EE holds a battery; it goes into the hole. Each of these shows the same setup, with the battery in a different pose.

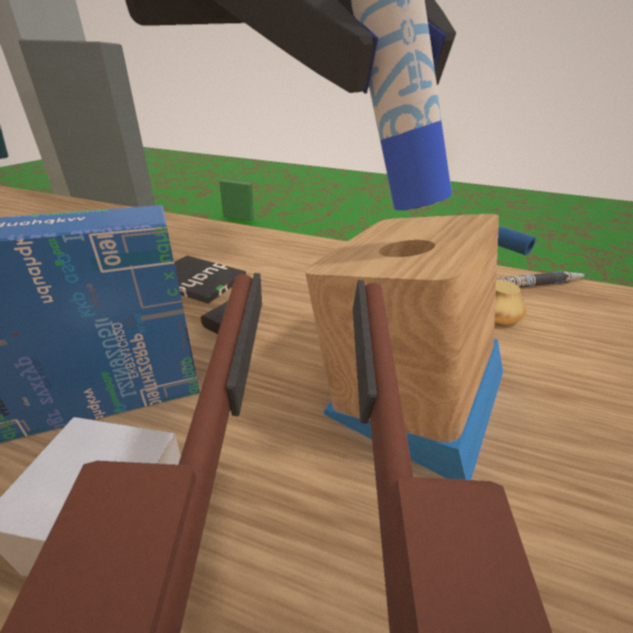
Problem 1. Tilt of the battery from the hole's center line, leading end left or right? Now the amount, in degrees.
Right, 7 degrees
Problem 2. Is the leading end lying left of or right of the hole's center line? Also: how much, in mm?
Right, 6.1 mm
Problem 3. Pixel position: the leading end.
(422,202)

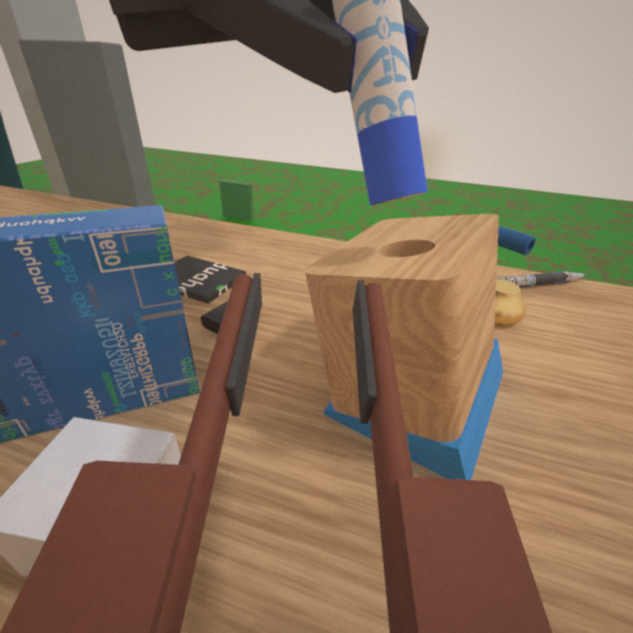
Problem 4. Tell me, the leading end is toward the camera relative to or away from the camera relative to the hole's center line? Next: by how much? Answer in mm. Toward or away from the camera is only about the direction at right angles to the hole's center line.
Toward, 1.6 mm
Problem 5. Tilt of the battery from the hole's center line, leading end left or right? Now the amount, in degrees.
Right, 5 degrees
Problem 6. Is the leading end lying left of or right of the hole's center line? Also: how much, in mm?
Left, 1.4 mm
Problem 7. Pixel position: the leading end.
(398,199)

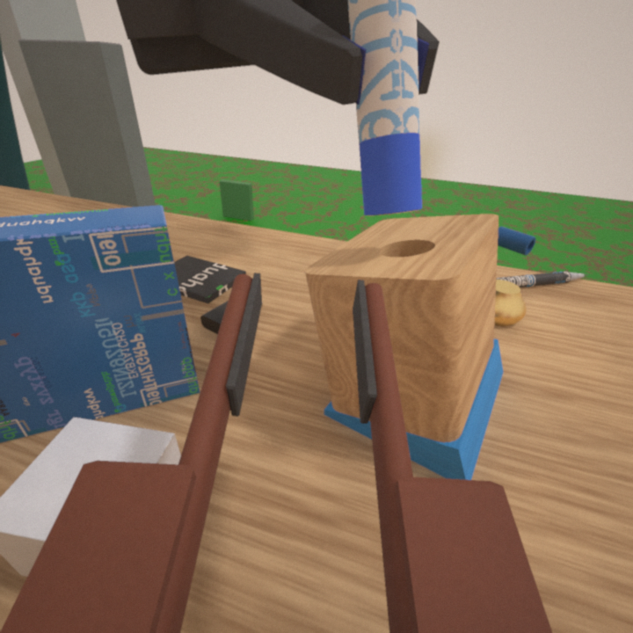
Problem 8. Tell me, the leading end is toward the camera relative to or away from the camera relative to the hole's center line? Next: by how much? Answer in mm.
Toward, 2.4 mm
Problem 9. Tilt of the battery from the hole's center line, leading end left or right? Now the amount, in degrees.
Left, 2 degrees
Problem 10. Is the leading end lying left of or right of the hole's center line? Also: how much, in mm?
Left, 3.5 mm
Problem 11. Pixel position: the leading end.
(392,212)

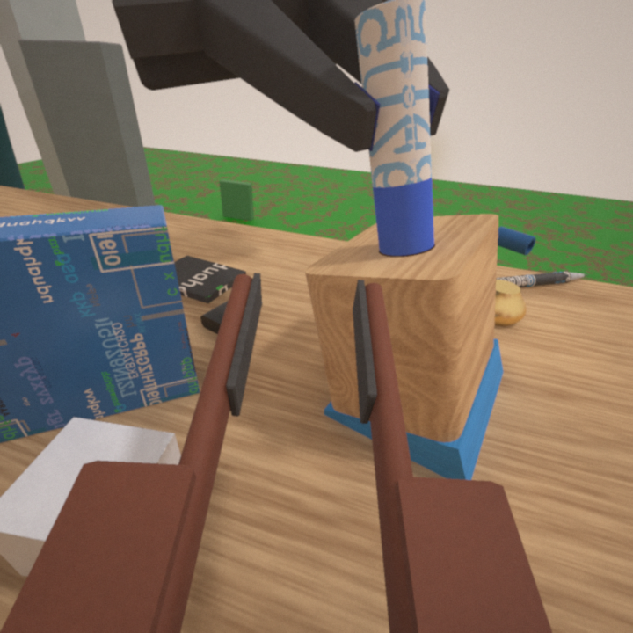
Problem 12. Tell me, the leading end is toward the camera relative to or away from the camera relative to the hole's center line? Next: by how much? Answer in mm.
0.0 mm
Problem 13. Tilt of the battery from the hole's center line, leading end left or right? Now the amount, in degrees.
0 degrees
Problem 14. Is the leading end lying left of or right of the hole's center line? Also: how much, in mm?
0.0 mm
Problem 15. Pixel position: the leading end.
(406,247)

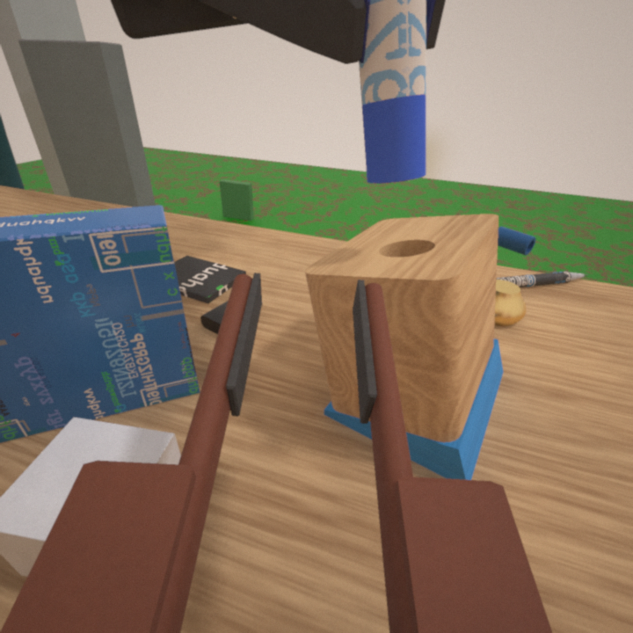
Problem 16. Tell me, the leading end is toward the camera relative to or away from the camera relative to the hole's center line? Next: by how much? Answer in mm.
Away, 0.5 mm
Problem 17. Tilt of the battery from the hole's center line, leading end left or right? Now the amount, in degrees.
Left, 2 degrees
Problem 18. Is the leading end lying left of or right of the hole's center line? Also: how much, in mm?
Left, 1.6 mm
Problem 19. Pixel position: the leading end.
(396,179)

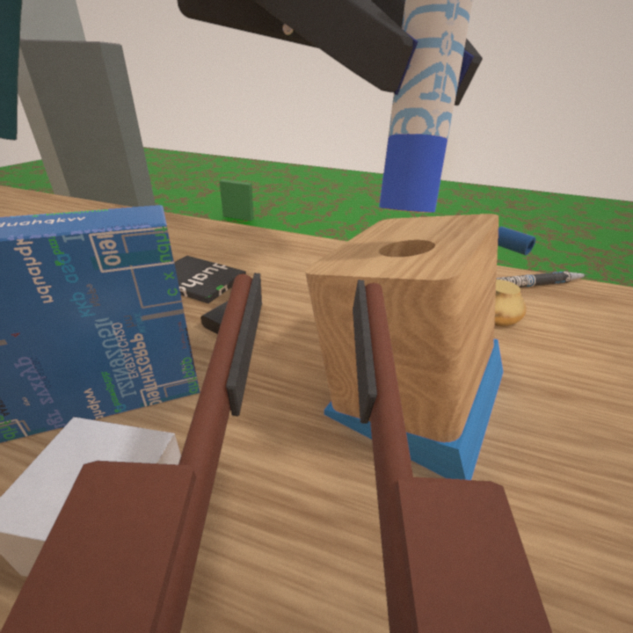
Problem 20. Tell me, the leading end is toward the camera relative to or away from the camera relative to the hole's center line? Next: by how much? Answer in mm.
Away, 2.5 mm
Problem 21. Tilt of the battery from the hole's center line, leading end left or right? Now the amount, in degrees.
Left, 13 degrees
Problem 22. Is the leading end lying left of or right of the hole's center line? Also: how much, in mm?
Right, 0.9 mm
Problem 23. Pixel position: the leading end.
(406,210)
